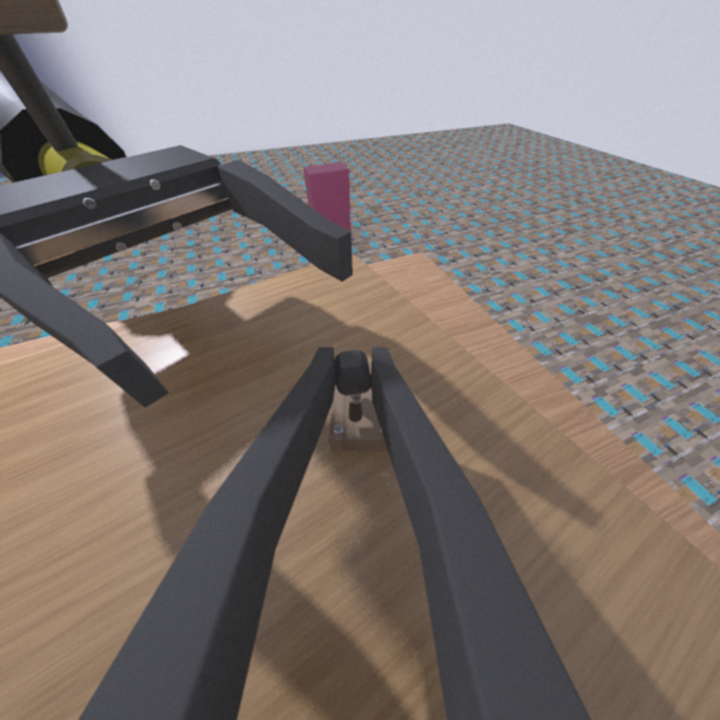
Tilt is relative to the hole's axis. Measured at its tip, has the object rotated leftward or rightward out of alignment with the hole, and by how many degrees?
Rightward, 4.1°
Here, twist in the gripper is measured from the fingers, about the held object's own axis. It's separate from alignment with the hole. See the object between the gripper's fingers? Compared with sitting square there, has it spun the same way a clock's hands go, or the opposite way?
It has spun the opposite way to a clock's hands, by 6.6°.
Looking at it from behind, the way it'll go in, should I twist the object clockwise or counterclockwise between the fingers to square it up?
clockwise
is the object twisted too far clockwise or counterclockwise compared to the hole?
counterclockwise
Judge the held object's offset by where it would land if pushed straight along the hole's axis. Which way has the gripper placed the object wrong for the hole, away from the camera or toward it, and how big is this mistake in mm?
Away from the camera, 7.4 mm.
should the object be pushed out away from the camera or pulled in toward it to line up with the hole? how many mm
pulled in toward the camera, 7.4 mm
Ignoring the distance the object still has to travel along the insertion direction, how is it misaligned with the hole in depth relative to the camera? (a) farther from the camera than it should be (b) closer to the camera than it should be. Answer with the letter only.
a
